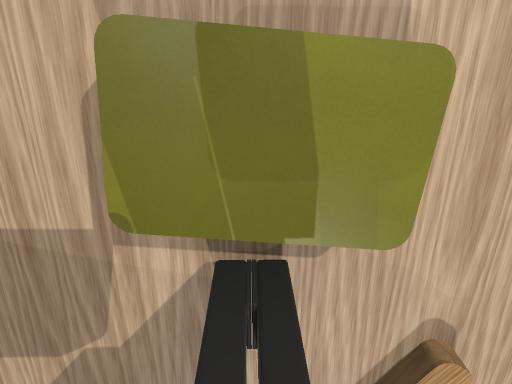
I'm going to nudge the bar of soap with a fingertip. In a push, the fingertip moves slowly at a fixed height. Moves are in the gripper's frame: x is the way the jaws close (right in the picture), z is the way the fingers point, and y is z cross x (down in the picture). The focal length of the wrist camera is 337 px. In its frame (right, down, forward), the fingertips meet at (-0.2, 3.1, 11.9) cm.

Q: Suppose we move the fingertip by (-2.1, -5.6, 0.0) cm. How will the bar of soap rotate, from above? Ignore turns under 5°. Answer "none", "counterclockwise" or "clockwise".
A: clockwise

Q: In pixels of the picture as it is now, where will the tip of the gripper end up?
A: (180, 118)

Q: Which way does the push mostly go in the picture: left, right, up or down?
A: up

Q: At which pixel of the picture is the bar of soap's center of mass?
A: (267, 137)

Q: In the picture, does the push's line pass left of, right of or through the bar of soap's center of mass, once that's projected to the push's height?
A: Left of it

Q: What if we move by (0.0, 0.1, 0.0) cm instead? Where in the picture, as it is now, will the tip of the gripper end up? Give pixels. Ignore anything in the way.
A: (251, 281)

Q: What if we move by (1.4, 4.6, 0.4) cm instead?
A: (286, 365)

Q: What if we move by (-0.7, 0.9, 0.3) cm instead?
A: (233, 295)

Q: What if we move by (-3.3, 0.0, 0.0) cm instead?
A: (158, 280)
